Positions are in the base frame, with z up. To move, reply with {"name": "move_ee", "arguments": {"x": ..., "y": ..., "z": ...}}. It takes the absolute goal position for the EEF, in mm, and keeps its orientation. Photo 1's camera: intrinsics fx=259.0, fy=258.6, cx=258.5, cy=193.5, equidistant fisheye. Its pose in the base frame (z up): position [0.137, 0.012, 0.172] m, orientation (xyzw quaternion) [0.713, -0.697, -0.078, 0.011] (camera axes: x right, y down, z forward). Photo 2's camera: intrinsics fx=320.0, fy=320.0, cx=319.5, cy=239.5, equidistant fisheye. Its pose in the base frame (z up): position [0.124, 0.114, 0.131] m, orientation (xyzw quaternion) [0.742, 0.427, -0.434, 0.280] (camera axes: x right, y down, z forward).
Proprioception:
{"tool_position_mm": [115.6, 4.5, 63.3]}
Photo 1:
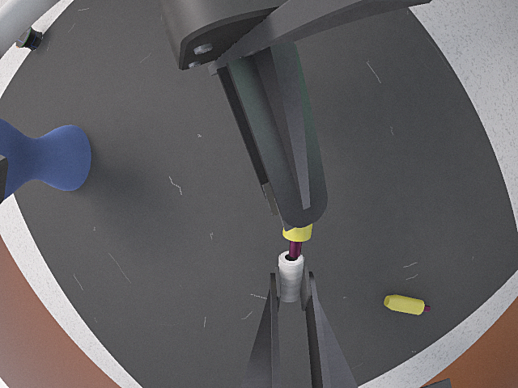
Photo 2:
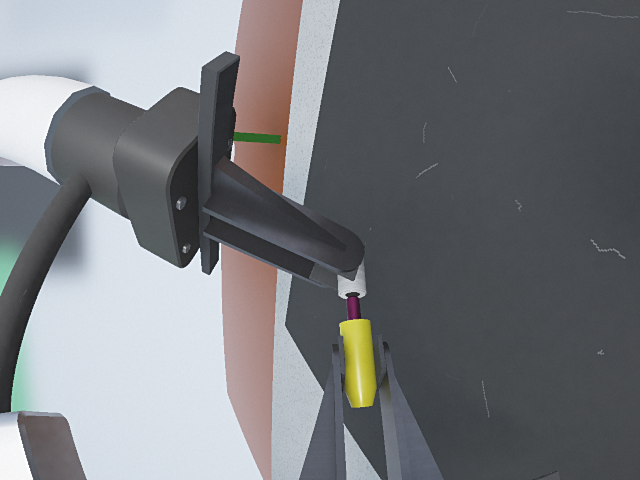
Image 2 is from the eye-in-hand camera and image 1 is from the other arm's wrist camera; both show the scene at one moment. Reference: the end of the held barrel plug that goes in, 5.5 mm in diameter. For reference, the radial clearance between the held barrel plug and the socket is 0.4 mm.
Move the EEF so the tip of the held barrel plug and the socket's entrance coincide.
{"name": "move_ee", "arguments": {"x": 115.0, "y": 5.8, "z": 63.7}}
